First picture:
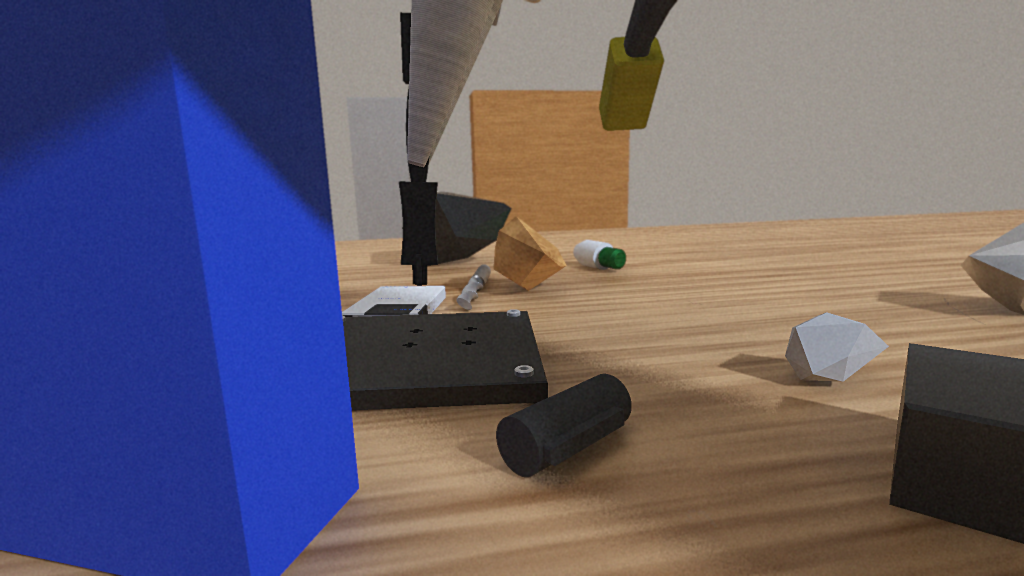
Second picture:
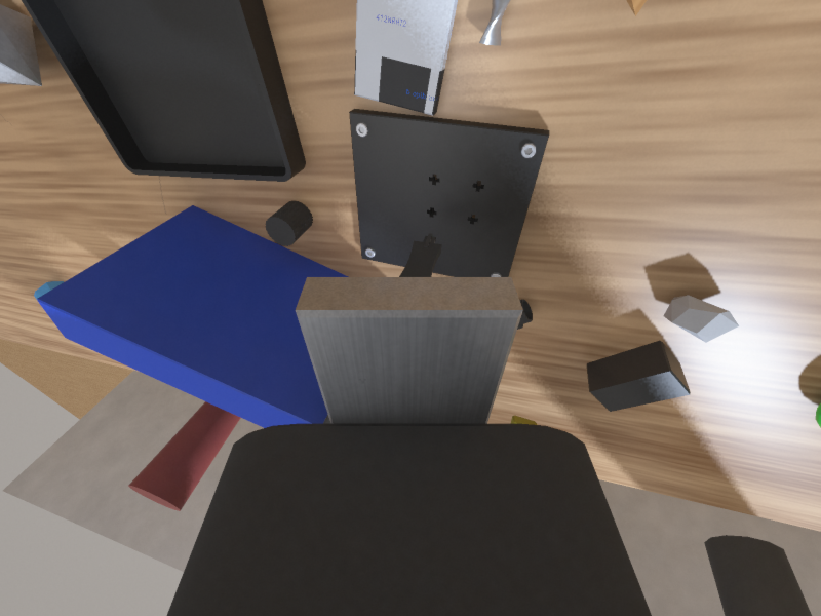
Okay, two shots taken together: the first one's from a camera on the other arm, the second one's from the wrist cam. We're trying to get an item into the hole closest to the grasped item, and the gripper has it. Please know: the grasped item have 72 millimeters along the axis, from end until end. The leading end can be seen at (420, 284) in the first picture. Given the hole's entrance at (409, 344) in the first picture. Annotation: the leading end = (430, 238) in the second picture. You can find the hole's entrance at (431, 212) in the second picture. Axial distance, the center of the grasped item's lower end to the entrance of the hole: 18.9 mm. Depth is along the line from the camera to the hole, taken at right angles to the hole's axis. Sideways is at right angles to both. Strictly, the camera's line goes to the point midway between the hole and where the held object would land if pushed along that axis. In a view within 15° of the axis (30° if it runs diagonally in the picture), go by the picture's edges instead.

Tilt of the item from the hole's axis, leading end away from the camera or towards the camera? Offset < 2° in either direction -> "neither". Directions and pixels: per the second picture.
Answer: neither
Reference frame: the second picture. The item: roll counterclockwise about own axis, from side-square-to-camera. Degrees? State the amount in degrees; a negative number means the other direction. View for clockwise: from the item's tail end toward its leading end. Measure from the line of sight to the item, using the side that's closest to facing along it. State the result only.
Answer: 14.9
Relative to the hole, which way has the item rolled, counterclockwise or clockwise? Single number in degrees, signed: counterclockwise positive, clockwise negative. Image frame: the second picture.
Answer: 1.5
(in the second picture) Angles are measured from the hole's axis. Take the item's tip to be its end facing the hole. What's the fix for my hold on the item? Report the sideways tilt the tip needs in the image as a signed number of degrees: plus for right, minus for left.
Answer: 3.2°
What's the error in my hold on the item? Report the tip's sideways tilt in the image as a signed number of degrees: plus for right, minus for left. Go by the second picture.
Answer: -3.2°
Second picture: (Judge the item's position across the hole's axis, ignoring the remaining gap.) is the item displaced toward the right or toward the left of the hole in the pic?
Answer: toward the right
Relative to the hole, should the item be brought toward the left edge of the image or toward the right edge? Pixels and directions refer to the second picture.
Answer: It should be brought toward the left edge.
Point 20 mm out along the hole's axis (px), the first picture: (405, 280)
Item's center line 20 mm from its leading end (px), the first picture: (419, 216)
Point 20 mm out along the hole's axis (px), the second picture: (419, 236)
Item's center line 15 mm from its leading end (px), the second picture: (422, 260)
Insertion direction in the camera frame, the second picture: [0.29, -0.65, 0.70]
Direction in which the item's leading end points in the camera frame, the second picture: [0.24, -0.68, 0.70]
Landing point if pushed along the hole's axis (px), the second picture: (441, 215)
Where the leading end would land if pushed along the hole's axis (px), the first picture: (423, 345)
